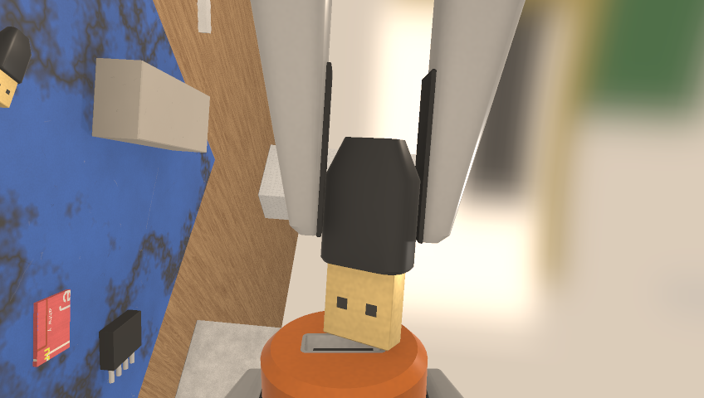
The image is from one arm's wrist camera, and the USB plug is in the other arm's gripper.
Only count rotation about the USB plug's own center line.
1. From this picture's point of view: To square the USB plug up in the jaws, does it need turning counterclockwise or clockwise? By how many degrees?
counterclockwise, 32°

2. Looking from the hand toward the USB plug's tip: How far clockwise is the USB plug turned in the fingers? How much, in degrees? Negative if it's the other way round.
32

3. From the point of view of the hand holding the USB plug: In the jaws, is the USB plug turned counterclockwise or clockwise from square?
clockwise

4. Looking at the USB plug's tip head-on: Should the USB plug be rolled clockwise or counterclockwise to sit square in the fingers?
clockwise
